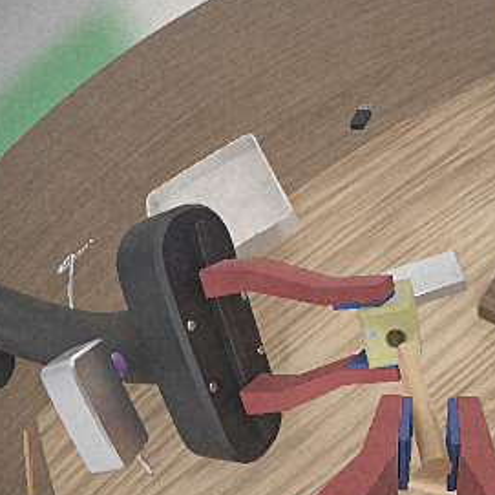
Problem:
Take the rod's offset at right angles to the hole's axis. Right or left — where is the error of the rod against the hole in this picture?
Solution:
Right
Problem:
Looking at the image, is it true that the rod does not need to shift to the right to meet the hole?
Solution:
Yes
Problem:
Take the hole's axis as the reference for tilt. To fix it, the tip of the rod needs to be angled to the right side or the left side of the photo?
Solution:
It needs to be angled to the right side.
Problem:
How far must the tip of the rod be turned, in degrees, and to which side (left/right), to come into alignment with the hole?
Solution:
7 degrees, right
